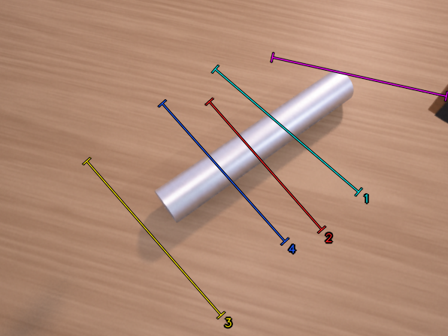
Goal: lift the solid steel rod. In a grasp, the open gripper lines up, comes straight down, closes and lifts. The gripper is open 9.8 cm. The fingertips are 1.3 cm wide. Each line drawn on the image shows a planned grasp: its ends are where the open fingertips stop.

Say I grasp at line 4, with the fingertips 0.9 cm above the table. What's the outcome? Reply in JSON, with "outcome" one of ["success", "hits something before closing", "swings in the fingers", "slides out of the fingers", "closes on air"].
{"outcome": "success"}
